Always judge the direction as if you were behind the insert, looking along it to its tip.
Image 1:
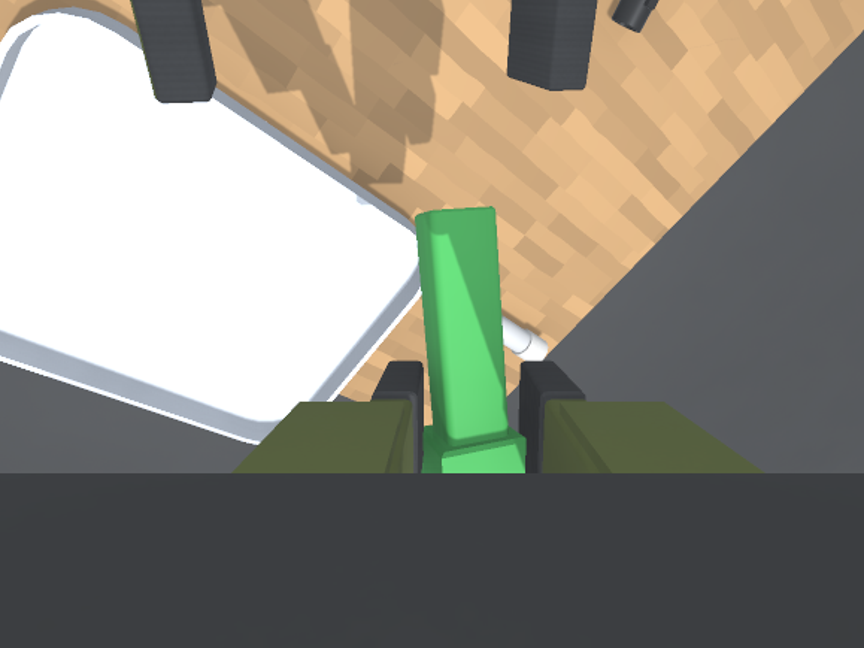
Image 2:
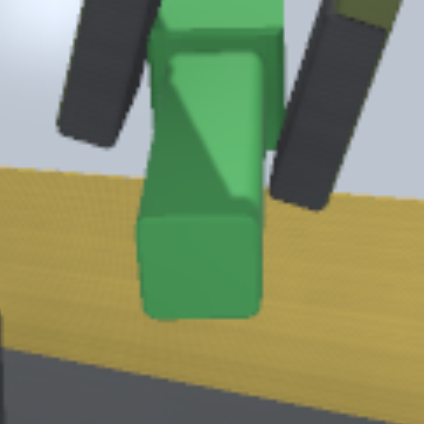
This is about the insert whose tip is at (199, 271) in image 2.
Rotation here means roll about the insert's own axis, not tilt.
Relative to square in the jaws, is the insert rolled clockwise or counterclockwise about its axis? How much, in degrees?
clockwise, 18°
